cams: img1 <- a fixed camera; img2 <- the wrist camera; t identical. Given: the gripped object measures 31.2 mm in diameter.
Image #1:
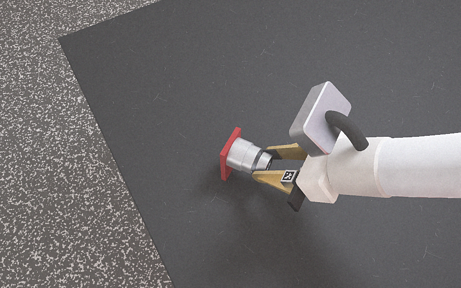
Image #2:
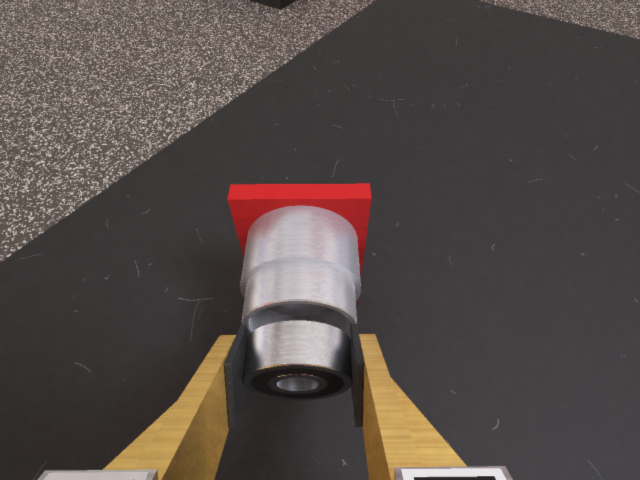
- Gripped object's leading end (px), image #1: (259, 162)
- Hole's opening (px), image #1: (256, 161)
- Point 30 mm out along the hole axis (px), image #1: (277, 170)
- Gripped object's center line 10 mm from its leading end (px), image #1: (266, 166)
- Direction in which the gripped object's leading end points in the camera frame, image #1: [-0.89, -0.38, 0.25]
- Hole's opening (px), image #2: (299, 328)
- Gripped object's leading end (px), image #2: (299, 343)
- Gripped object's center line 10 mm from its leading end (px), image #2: (298, 377)
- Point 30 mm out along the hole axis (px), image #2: (296, 435)
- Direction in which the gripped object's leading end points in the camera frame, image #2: [-0.01, -0.78, 0.63]
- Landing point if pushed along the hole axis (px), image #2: (299, 328)
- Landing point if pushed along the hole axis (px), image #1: (256, 161)
